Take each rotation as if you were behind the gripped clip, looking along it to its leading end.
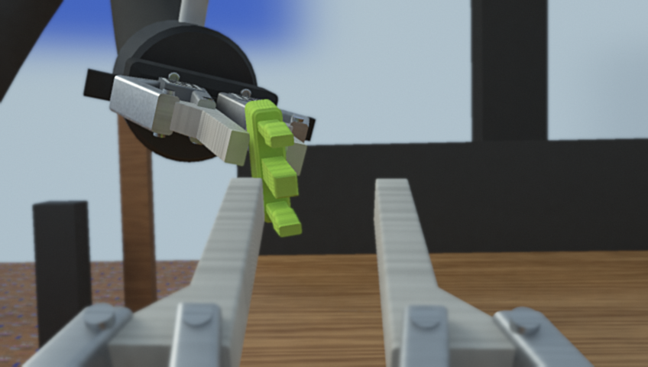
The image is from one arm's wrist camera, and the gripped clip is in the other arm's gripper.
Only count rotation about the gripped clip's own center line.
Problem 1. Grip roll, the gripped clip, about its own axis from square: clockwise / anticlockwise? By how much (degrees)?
Clockwise, 20°
